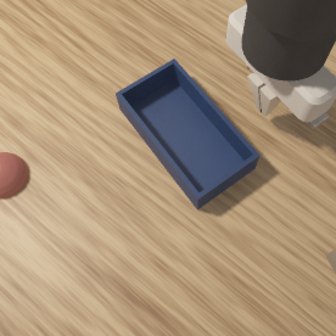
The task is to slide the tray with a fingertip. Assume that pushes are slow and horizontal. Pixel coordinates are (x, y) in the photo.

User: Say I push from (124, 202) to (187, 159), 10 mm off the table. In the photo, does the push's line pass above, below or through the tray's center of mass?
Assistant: Below it

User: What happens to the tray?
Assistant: It slides, and turns counterclockwise by about 15° (seen from above).
